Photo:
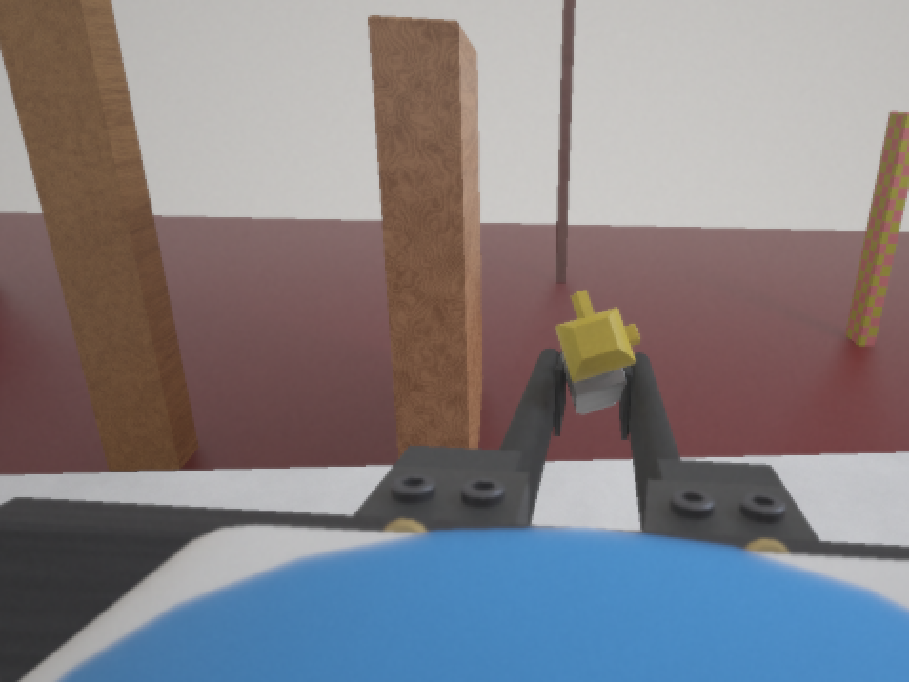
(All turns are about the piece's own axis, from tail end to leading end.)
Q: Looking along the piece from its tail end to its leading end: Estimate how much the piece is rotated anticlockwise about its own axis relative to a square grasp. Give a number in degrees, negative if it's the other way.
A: 20

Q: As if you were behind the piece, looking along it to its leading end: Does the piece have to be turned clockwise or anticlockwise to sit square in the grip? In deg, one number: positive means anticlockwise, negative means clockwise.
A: -20
